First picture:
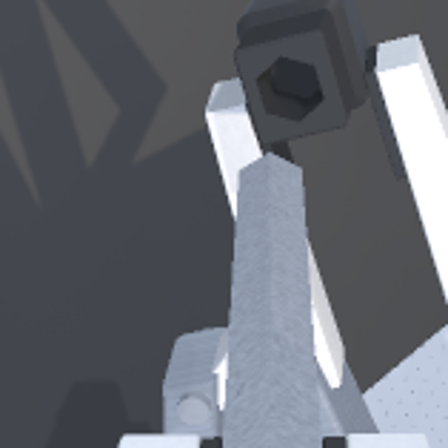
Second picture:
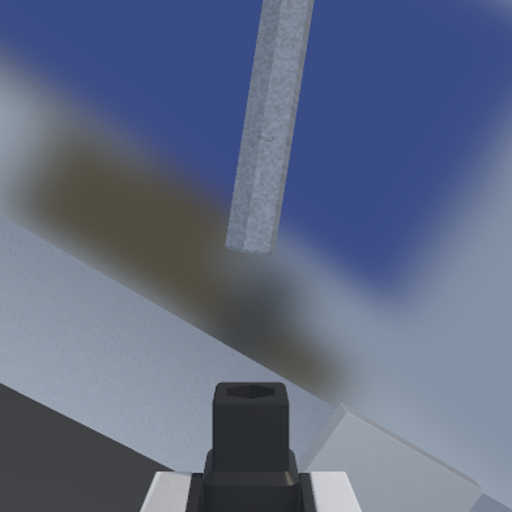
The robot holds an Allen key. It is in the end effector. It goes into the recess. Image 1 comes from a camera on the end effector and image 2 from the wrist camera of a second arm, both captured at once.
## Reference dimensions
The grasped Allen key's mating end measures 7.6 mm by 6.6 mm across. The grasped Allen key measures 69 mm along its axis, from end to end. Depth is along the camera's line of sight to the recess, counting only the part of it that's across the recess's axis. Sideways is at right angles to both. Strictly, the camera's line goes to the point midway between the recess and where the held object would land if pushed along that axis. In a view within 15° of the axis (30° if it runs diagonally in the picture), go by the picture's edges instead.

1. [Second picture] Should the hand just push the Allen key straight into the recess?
Not yet. Swing the Allen key's rear end 9° left, pivoting on its leading end. Turn it 15° counterclockwise, as seen from its rear end. Shift the Allen key 3.6 mm to the far side. Then guide it straight in.
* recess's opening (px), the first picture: (289, 89)
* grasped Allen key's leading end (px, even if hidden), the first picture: (270, 185)
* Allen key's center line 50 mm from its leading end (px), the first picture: (272, 425)
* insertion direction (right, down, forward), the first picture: [0.15, -0.22, 0.97]
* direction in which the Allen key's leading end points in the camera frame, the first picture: [0.00, -0.18, 0.98]
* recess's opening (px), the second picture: (250, 391)
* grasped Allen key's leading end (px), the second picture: (249, 252)
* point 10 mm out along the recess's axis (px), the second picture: (250, 326)
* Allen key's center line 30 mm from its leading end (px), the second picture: (281, 47)
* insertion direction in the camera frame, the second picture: [0.00, 1.00, 0.04]
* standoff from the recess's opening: 21.6 mm
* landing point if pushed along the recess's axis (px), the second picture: (249, 397)
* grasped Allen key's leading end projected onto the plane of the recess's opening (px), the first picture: (297, 117)
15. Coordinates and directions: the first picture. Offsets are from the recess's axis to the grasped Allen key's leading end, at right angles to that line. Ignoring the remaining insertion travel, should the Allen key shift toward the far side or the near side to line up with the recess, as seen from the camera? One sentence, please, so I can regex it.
It should shift toward the near side.
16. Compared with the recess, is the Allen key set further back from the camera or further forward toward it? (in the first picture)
Further back
